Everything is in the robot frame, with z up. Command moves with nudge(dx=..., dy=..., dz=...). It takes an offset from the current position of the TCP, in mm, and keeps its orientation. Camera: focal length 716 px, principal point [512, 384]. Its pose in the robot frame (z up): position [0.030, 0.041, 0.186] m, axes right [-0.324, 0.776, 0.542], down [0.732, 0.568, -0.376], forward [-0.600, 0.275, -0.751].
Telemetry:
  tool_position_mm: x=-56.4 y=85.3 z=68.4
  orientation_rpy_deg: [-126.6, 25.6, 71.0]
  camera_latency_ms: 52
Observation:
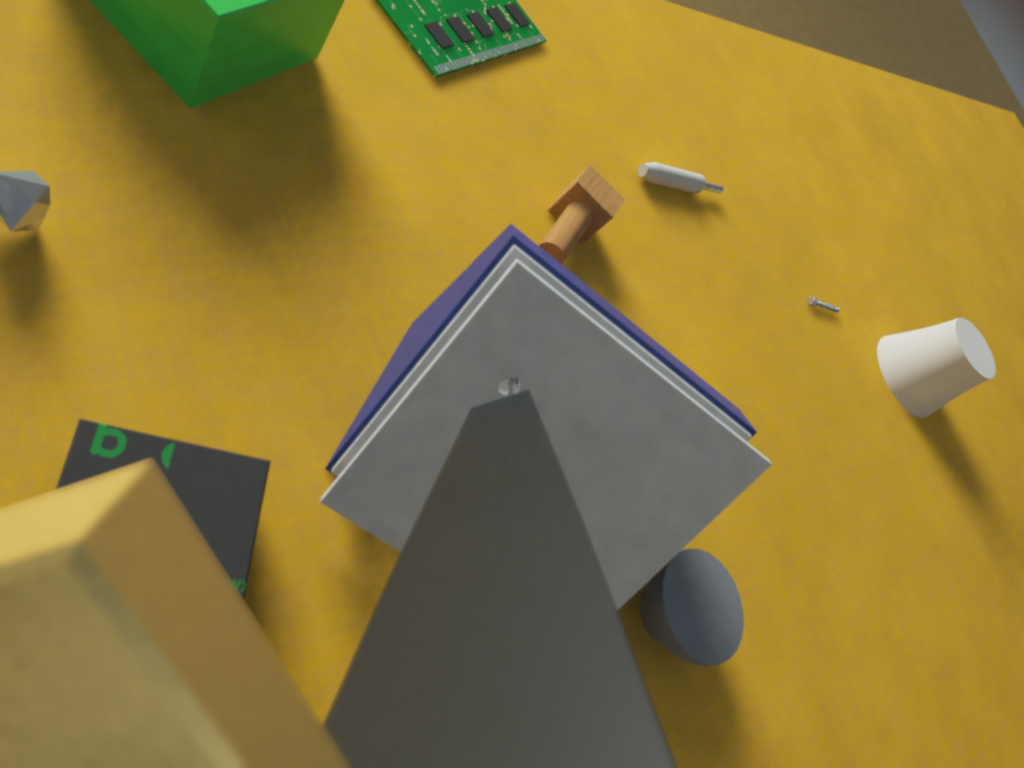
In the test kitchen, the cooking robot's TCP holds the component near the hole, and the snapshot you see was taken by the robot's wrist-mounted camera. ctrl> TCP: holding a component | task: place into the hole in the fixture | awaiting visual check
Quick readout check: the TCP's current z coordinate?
68.4
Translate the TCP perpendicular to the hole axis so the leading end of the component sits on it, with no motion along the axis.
nudge(dx=1.7, dy=-0.3, dz=-2.4)
